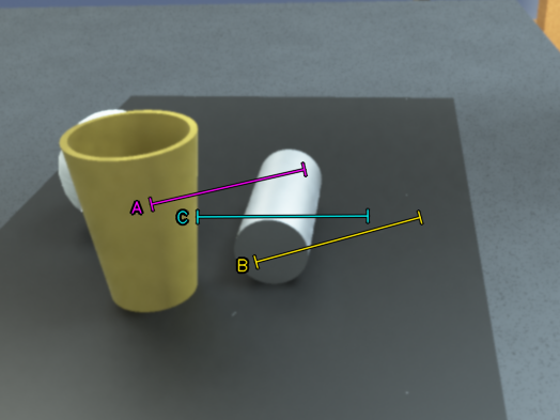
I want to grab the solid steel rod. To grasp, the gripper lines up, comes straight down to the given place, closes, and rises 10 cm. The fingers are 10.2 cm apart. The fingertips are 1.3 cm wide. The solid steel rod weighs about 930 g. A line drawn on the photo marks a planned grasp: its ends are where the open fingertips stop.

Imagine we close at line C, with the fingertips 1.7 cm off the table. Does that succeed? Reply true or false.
true
